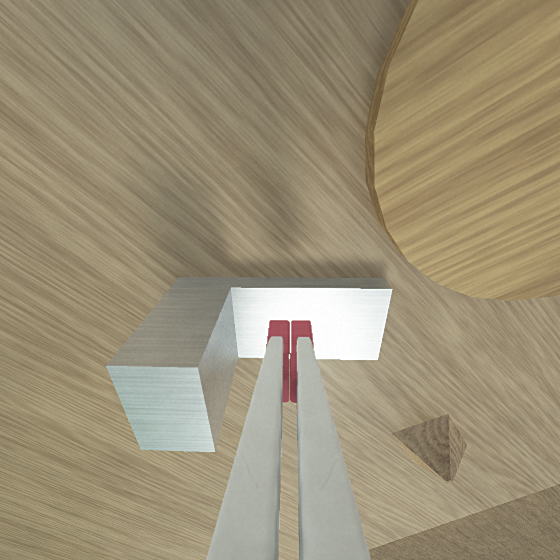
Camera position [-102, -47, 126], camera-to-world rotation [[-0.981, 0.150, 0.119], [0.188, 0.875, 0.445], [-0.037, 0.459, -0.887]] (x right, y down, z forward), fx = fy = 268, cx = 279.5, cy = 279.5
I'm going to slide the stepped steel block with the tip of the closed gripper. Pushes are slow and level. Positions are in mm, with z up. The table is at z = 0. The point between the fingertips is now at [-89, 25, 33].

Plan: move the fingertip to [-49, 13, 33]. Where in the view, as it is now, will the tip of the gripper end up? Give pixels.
[194, 321]

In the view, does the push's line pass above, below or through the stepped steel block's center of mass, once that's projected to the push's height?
Above it

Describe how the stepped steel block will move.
It slides, and turns counterclockwise by about 15° (seen from above).
